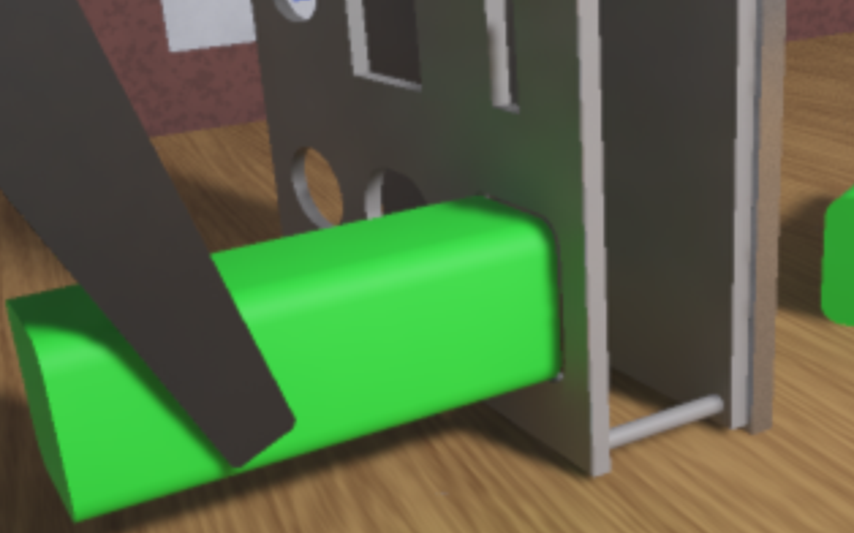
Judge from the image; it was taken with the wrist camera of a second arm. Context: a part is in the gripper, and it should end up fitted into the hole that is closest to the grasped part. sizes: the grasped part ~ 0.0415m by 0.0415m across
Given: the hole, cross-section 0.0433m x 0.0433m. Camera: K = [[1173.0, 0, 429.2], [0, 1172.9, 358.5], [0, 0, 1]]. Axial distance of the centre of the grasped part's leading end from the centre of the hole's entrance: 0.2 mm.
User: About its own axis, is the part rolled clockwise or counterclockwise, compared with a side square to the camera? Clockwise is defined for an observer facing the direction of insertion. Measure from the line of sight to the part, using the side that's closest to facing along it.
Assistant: Clockwise

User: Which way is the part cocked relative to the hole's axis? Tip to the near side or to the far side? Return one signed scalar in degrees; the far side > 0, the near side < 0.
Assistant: 0

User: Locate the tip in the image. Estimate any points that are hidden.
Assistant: (513, 285)

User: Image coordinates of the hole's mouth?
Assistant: (515, 285)

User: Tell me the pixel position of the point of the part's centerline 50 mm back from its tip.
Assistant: (333, 332)

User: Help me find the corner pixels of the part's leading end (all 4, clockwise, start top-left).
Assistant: (467, 190), (555, 223), (562, 386), (478, 337)

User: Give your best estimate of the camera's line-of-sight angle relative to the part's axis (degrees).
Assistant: 61°

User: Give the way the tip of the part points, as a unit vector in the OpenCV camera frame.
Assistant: [0.88, -0.25, 0.40]

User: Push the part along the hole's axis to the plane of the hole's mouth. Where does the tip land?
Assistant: (514, 285)

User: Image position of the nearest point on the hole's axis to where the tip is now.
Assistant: (514, 285)
